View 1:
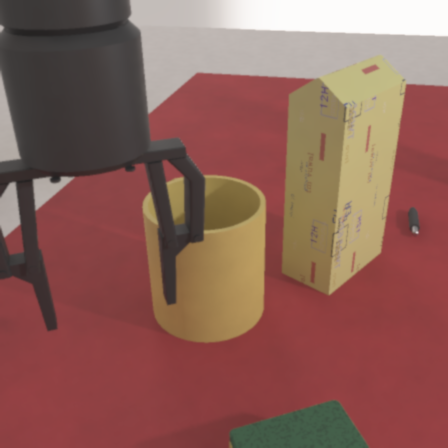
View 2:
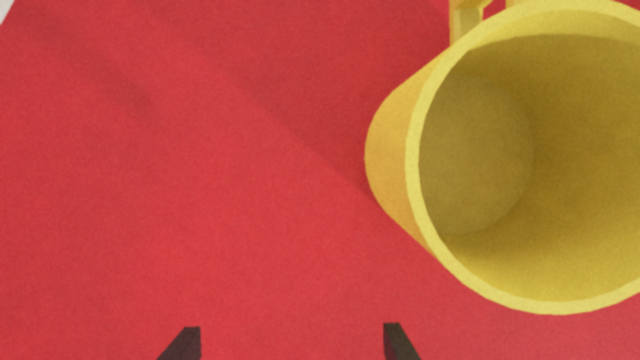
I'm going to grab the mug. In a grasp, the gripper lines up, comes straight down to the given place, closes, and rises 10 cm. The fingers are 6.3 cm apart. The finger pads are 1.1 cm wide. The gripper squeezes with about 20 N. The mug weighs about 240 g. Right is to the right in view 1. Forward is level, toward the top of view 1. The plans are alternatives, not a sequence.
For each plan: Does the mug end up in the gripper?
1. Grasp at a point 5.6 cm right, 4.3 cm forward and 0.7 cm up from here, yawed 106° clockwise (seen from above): Yes
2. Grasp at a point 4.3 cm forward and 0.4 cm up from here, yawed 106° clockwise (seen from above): No
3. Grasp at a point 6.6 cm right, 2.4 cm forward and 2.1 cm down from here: No
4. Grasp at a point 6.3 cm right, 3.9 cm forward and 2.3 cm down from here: No
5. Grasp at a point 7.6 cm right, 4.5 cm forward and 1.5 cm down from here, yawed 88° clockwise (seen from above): Yes
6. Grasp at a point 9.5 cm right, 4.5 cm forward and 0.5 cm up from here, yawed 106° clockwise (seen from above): No
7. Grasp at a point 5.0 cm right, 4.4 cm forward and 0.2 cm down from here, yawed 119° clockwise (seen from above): Yes
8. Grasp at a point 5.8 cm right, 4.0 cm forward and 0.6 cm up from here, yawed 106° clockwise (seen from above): Yes
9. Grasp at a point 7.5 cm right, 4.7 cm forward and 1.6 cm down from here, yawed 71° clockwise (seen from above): Yes
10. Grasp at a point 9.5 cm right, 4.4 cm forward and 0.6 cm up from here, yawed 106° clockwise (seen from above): No
